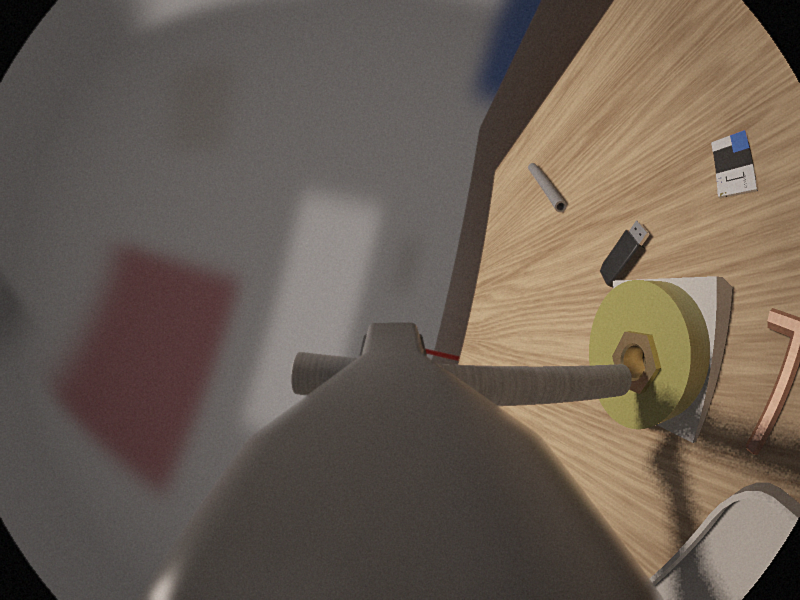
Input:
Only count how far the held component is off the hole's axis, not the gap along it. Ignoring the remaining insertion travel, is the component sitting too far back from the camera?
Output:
No.

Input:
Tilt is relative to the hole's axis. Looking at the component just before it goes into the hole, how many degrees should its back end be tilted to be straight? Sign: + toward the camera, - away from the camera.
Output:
-3.5°

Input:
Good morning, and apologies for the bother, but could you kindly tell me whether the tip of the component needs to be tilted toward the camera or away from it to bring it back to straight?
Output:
Toward

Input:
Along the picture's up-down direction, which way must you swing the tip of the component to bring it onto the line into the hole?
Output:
Upward

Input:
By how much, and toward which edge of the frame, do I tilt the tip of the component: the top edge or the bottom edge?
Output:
4.4° toward the top edge

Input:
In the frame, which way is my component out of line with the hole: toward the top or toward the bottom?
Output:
bottom
